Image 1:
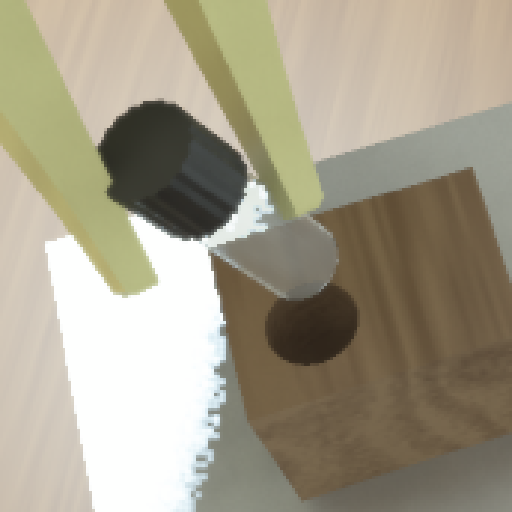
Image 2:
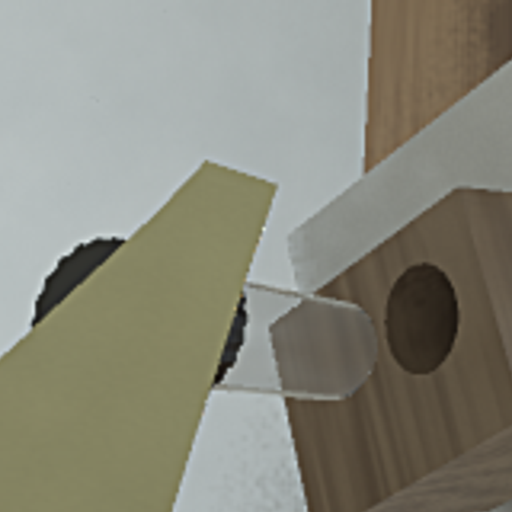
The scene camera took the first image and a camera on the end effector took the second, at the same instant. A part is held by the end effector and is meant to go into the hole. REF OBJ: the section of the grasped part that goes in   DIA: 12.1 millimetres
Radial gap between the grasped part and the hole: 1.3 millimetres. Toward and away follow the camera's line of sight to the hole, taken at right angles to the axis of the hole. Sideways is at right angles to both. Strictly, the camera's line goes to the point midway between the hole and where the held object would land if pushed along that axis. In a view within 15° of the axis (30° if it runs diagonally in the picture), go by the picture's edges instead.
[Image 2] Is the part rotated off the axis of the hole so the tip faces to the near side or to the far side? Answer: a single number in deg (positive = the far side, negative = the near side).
+16.8
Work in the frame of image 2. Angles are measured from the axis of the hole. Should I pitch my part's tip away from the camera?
No.
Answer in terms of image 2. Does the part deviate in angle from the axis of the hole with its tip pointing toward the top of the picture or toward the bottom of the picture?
down
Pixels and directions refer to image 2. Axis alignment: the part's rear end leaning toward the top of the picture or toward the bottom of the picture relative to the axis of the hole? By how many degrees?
6.5° up
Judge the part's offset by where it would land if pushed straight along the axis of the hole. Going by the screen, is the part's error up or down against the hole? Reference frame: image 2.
The error is down on the screen.
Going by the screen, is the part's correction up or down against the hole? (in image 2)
The correction is up on the screen.
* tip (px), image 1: [305, 264]
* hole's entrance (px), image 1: [312, 323]
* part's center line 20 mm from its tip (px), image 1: [229, 211]
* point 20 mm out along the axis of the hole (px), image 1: [278, 260]
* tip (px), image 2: [339, 351]
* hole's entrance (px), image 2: [420, 318]
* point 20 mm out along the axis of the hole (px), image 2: [290, 319]
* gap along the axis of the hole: 11.8 mm
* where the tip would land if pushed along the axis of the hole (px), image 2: [413, 349]
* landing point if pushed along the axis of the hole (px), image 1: [324, 301]
